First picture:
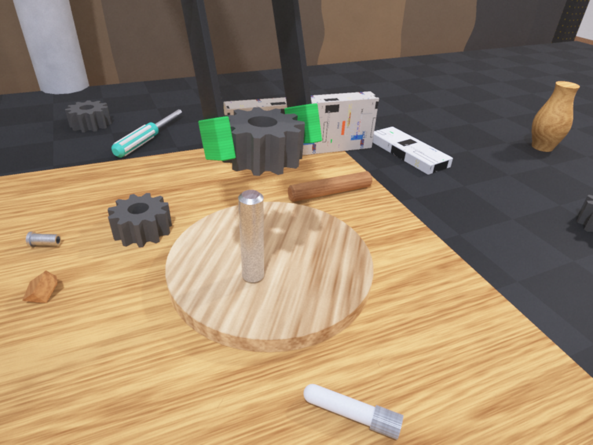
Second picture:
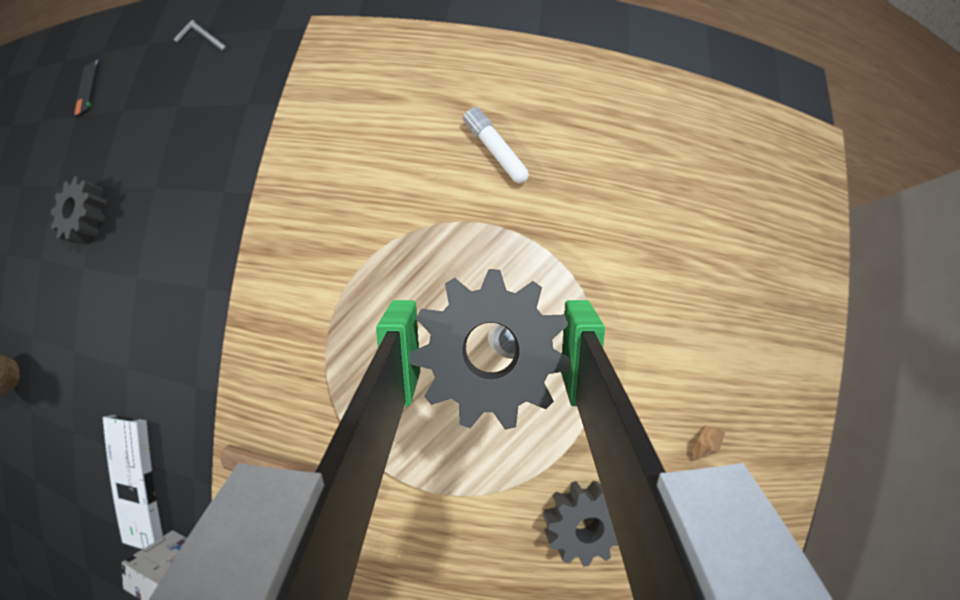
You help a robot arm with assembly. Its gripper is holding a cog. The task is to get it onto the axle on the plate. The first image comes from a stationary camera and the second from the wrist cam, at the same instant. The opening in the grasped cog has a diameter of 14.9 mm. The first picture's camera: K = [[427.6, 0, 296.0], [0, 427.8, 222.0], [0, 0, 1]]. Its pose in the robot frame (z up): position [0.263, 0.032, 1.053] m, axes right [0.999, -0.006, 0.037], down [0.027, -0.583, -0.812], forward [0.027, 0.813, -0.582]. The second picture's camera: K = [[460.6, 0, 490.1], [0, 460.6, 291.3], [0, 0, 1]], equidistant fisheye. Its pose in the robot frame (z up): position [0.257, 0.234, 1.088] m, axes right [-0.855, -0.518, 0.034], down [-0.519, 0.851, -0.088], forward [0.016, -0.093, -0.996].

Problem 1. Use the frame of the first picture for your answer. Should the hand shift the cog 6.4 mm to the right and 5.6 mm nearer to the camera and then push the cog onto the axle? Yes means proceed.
No. That move goes the wrong way. Move the cog 6.4 mm to the left and 5.6 mm nearer to the camera. Then push it straight on.
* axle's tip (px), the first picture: (250, 194)
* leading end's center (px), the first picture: (262, 157)
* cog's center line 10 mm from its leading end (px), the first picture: (262, 139)
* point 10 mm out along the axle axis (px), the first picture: (250, 178)
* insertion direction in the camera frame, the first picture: [-0.04, 0.81, 0.58]
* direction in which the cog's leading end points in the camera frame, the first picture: [-0.06, 0.83, 0.56]
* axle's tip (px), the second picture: (512, 339)
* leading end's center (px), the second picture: (490, 347)
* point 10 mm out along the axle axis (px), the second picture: (515, 339)
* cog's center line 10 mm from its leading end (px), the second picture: (490, 349)
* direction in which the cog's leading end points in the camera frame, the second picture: [0.00, 0.08, 1.00]
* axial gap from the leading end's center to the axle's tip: 19.6 mm
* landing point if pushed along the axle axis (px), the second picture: (488, 345)
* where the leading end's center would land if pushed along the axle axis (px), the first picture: (262, 188)
